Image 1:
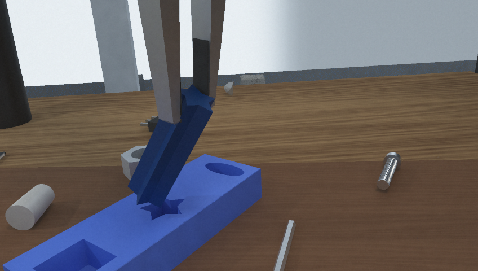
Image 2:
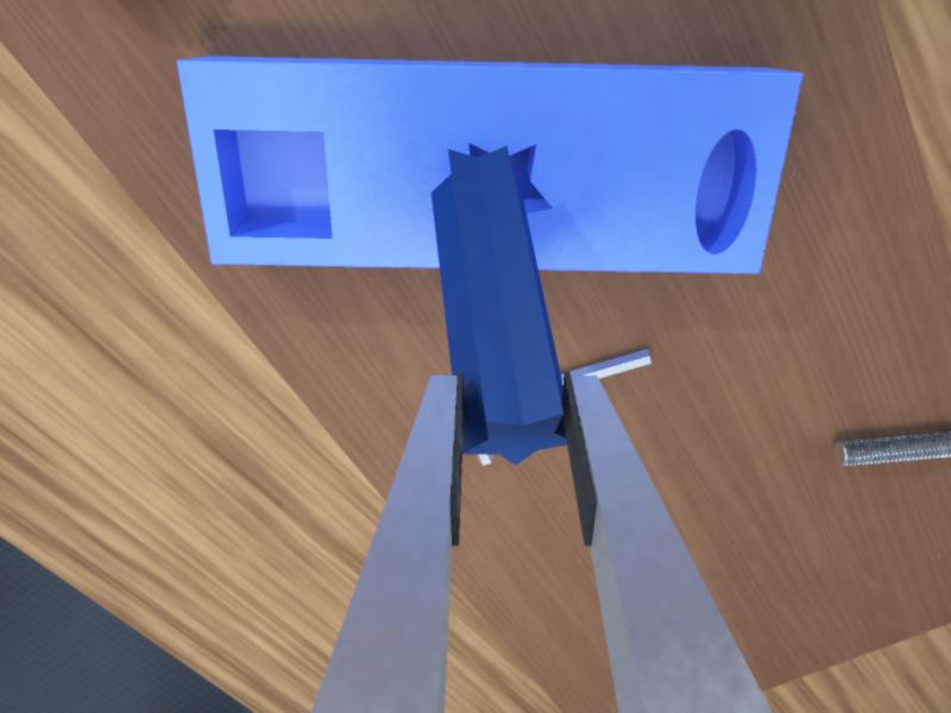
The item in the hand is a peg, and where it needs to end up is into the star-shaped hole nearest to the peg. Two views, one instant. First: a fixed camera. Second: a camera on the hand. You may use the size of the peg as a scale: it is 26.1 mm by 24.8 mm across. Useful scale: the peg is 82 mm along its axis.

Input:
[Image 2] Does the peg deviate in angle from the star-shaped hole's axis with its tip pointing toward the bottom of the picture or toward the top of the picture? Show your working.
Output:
Tip at (476, 178)
50 mm back along its center line: (500, 322)
If it were straight, that would be at (475, 226)
The difference has a component of 107.0 px toward the bottom of the picture
At about 4.13 px/mm, that's 107.0 / 4.13 = 25.9 mm
Its back end leans asin(25.9 / 50) = 31° that way, so its tip points toward the top of the picture
=> Up

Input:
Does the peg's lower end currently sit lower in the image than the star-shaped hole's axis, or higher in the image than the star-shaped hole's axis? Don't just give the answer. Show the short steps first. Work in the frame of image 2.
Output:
Tip at (476, 178), star-shaped hole at (501, 190)
Gap along the axis ≈ 12.3 mm
Pushed straight in, it lands at (476, 170)
Its miss has a component of 20.3 px toward the top of the picture
Scale that way ≈ 3.37 px/mm
Offset = 20.3 / 3.37 = 6.0 mm
=> Higher

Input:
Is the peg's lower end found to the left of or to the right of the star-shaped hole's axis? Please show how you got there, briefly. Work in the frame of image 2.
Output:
Tip at (476, 178), star-shaped hole at (501, 190)
Gap along the axis ≈ 12.3 mm
Pushed straight in, it lands at (476, 170)
Its miss has a component of 24.5 px to the left
Scale that way ≈ 3.32 px/mm
Offset = 24.5 / 3.32 = 7.4 mm
=> Left

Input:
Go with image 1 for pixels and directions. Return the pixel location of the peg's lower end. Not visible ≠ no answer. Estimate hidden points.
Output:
(147, 193)

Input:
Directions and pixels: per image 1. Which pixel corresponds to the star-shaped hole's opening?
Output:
(163, 207)

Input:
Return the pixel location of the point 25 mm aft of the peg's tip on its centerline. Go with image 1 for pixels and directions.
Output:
(160, 167)

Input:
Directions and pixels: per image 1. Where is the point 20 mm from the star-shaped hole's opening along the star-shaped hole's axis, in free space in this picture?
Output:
(160, 181)

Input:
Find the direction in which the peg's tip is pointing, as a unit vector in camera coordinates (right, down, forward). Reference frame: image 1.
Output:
[-0.46, 0.74, 0.49]

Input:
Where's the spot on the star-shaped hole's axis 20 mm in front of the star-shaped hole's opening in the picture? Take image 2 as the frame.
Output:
(503, 206)

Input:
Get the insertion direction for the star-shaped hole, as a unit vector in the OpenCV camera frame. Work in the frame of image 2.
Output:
[0.00, -0.45, 0.89]

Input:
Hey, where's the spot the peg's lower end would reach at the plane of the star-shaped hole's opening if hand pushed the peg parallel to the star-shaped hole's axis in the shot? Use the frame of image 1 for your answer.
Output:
(149, 209)

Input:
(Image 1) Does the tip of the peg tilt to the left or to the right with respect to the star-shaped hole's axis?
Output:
Left
